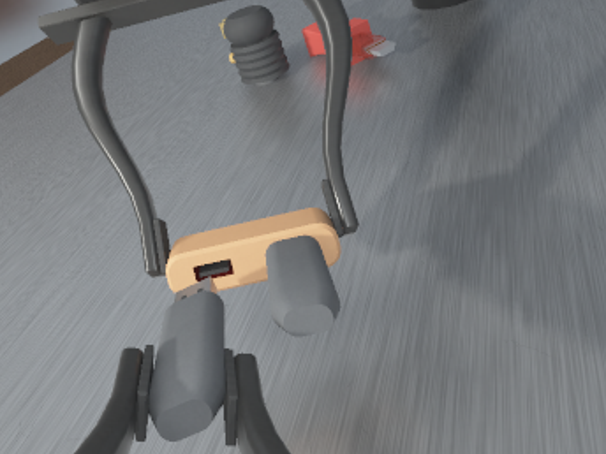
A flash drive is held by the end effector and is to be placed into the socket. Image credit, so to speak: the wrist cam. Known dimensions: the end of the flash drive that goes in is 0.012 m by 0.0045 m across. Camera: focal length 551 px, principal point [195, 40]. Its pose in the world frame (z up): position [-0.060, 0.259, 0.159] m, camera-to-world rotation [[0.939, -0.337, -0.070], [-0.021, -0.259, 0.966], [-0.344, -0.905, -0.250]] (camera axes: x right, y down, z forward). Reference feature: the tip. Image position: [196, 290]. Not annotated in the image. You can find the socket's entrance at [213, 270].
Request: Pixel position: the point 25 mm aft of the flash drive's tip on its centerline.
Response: [191, 341]

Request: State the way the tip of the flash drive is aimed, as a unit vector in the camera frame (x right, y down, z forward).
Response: [0.05, -0.07, 1.00]

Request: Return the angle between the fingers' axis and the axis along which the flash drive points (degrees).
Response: 4

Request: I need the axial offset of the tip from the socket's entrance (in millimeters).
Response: 11.3

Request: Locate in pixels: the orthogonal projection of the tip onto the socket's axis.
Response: [211, 287]

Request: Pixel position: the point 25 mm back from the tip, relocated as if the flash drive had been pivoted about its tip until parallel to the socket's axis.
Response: [188, 337]

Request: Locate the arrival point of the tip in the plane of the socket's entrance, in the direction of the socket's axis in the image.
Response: [199, 273]

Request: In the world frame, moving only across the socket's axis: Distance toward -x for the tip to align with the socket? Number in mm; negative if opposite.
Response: -4.7

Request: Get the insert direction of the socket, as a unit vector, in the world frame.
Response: [0.02, 0.97, -0.25]

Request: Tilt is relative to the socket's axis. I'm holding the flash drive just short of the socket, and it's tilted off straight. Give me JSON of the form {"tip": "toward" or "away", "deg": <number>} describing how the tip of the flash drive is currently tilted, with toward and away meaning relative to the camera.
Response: {"tip": "toward", "deg": 2}

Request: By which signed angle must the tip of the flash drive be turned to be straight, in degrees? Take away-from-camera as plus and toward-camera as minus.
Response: +2°

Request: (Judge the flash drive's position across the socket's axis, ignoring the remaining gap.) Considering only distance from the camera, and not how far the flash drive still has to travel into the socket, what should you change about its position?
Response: Move it closer to the camera

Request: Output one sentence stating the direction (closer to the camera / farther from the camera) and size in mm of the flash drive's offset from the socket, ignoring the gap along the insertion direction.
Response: The flash drive is 1.8 mm farther from the camera.

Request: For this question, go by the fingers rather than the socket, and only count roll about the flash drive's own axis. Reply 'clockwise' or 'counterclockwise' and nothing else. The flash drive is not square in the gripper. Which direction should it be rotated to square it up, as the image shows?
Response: clockwise

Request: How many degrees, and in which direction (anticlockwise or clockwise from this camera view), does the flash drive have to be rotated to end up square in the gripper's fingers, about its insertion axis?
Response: 29°, clockwise

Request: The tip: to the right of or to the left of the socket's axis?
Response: left

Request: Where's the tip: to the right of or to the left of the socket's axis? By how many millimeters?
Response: 4.4 mm left

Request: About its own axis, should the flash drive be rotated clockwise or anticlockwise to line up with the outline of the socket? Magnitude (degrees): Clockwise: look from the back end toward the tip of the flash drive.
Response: 11° clockwise

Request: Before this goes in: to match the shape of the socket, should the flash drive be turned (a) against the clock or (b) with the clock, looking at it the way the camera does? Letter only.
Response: b

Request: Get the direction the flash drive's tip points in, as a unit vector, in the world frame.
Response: [0.00, 0.98, -0.21]

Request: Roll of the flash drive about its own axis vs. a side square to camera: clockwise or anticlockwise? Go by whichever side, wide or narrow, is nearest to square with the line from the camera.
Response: anticlockwise

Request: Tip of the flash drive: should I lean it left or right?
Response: Right.

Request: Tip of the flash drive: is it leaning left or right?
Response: Left.
